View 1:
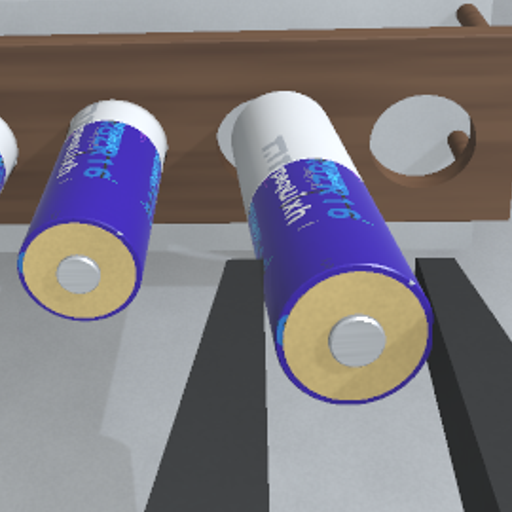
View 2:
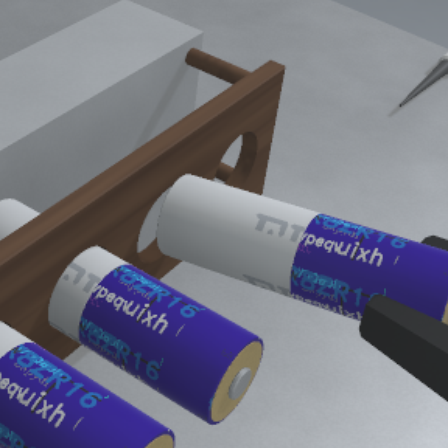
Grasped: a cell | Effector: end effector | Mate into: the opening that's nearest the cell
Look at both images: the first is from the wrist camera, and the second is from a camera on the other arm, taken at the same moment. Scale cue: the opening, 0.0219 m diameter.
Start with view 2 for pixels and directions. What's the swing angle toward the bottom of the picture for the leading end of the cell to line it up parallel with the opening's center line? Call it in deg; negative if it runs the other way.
-9

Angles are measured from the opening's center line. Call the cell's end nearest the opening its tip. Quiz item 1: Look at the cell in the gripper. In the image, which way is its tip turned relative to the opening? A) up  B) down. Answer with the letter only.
B

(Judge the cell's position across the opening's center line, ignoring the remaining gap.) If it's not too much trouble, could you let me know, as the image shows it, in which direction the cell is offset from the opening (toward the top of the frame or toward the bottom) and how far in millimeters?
Toward the top of the frame, 3.5 mm

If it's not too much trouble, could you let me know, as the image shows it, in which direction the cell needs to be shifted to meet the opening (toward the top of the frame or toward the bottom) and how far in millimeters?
Toward the bottom of the frame, 3.5 mm

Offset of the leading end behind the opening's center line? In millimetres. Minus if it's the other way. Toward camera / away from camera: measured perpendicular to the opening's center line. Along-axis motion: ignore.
+0.5

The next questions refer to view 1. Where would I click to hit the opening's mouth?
(268, 144)

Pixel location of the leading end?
(281, 138)

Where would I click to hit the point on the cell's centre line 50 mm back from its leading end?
(326, 259)

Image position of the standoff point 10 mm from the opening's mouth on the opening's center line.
(269, 168)

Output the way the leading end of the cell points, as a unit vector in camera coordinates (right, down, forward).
[-0.06, -0.26, 0.97]

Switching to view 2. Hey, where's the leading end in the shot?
(177, 214)

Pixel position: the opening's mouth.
(164, 223)

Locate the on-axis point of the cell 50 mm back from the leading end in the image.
(368, 275)

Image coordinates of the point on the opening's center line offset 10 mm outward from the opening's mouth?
(197, 241)

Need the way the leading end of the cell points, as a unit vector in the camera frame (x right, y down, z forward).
[-0.86, -0.28, 0.42]

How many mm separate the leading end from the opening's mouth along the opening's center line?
1.6 mm

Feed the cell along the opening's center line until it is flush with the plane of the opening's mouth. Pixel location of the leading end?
(171, 211)

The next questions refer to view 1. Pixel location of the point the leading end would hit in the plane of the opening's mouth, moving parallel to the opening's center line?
(281, 134)
